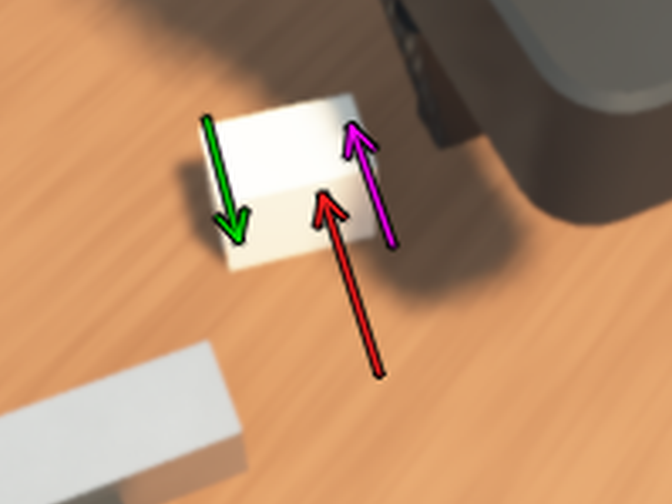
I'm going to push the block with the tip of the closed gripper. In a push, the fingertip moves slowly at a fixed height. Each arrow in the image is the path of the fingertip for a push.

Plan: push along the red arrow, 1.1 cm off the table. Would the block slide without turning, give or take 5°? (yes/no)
no
